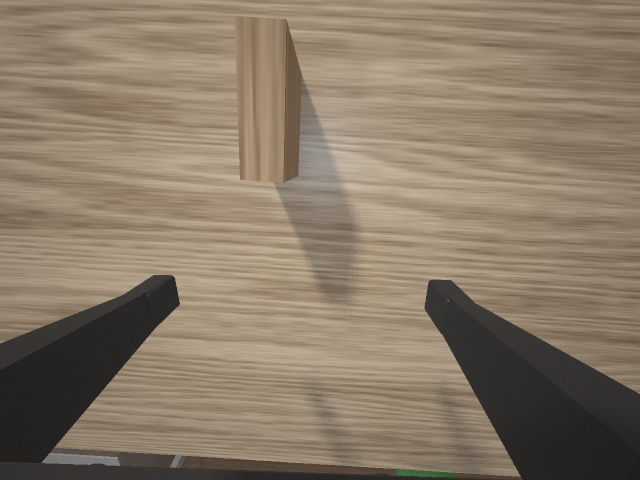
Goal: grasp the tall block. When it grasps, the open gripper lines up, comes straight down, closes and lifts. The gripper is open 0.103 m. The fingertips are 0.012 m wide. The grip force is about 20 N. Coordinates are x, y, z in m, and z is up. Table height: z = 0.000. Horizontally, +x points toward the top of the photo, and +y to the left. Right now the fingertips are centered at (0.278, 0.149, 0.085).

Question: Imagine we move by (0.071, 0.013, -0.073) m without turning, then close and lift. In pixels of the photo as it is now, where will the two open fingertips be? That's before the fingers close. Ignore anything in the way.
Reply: (205, 129) and (372, 130)

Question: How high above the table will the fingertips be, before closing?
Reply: 0.012 m

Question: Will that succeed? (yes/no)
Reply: yes

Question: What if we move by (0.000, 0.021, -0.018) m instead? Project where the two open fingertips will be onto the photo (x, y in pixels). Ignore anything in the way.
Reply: (157, 271) and (367, 275)

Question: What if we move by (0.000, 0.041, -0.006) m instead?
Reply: (96, 282) and (326, 286)

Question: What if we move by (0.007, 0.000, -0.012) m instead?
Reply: (190, 262) and (417, 266)

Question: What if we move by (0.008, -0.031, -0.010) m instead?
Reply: (255, 263) and (490, 266)

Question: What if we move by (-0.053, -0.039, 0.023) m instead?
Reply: (266, 442) and (535, 450)

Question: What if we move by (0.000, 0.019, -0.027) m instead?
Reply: (171, 264) and (367, 267)

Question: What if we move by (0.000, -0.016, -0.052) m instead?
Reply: (252, 249) and (419, 251)

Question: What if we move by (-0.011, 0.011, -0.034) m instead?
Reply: (197, 278) and (379, 281)
